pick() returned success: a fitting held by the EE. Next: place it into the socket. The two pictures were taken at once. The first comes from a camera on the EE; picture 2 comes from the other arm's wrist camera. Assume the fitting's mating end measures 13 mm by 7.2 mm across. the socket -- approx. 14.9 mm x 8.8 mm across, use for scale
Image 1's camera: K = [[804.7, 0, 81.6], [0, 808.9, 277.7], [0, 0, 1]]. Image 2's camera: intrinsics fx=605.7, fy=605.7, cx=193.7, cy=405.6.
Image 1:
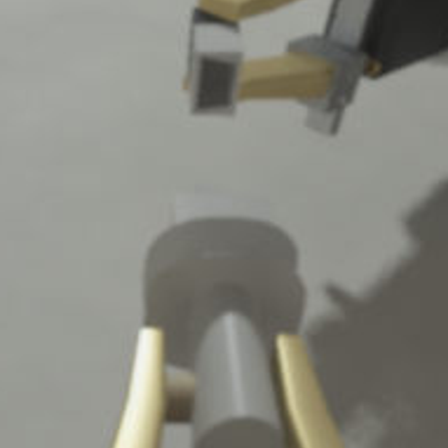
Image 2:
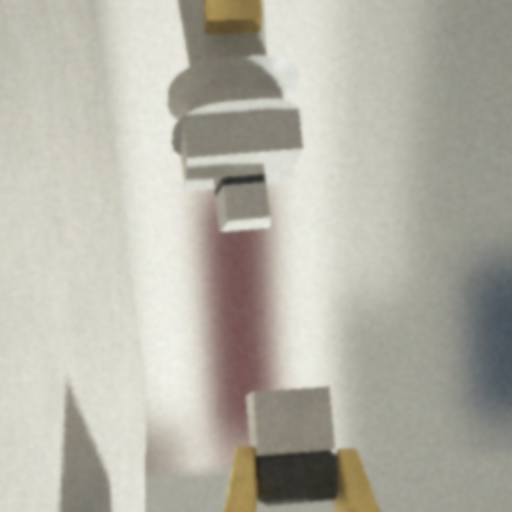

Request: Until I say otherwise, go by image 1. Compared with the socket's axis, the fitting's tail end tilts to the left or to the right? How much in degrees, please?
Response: right, 1°

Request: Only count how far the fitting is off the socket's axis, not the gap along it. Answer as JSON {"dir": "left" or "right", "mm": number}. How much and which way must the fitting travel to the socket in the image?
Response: {"dir": "right", "mm": 4.0}

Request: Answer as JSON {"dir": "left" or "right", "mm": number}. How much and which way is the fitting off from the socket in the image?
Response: {"dir": "left", "mm": 4.0}

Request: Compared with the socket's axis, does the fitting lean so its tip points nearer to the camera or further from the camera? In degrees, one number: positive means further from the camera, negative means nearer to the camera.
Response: -2

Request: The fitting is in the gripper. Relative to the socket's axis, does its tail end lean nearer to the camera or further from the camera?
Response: further

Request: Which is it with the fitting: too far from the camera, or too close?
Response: Too far from the camera, 4.9 mm.

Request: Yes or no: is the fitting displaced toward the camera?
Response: No

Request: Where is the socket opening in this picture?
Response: (216, 84)

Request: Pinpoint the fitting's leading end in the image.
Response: (210, 204)

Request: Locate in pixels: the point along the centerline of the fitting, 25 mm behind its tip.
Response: (219, 287)

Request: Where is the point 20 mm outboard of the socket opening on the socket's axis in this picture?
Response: (221, 128)

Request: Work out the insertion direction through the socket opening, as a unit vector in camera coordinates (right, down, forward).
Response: [0.06, -0.68, 0.73]

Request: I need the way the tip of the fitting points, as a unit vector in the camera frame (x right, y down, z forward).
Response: [0.04, -0.70, 0.71]

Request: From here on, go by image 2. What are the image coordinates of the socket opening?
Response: (286, 391)

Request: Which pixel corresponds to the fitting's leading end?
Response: (246, 224)

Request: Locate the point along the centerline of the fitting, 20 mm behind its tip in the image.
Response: (237, 145)

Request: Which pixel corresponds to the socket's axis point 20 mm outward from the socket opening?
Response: (279, 307)

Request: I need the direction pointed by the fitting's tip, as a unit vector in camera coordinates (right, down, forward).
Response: [0.11, 0.99, -0.04]

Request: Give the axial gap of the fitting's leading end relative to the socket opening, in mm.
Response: 41.8 mm

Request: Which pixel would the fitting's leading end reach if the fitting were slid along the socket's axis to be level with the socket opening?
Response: (261, 393)

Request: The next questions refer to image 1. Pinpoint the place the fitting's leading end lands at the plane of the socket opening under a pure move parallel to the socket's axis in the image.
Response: (201, 104)

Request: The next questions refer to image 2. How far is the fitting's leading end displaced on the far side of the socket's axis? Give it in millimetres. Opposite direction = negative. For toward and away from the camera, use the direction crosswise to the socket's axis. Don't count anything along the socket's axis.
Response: +2.0
